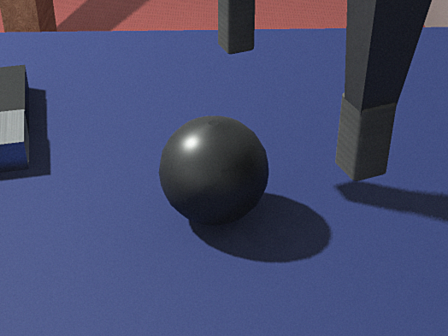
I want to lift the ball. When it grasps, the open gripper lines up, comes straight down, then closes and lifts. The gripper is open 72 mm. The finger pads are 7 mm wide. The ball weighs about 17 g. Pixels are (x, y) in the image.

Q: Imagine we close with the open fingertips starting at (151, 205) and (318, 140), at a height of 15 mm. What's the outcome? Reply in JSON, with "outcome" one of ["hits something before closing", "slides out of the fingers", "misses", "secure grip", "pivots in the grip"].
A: {"outcome": "secure grip"}
